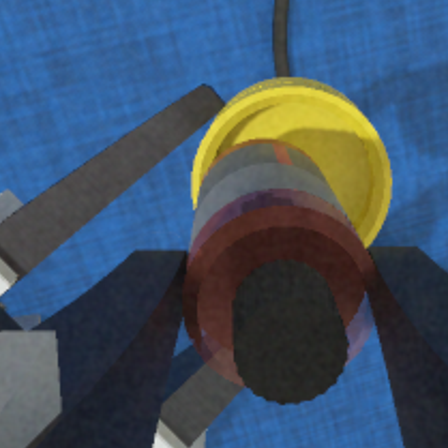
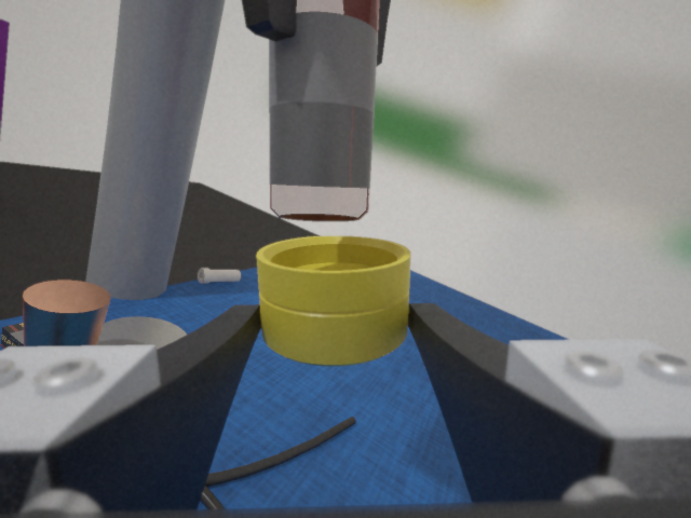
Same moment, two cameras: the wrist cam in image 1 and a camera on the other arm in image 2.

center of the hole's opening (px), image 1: [292, 186]
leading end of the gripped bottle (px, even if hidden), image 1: [263, 199]
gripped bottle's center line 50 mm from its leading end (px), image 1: [281, 299]
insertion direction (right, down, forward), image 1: [-0.07, -0.20, 0.98]
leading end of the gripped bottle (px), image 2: [319, 217]
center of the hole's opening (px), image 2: [334, 250]
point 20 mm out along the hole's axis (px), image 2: [333, 176]
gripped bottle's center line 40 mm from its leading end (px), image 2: [323, 46]
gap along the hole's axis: 9.9 mm
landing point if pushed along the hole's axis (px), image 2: [320, 254]
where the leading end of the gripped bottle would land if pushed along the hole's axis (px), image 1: [264, 187]
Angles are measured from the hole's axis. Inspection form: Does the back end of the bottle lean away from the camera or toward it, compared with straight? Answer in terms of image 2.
The back end leans 3° away from the camera.
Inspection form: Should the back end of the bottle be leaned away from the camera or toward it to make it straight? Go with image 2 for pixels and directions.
The back end should be leaned 3° toward the camera.
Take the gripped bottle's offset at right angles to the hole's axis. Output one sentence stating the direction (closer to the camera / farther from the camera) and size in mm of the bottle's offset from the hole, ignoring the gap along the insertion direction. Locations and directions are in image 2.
The bottle is 4.6 mm closer to the camera.
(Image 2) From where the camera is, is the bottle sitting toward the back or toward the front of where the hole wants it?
front
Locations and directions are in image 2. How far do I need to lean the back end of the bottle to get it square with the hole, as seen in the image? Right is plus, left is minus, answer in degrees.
-2°
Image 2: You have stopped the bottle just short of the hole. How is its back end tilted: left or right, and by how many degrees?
Right, 2°
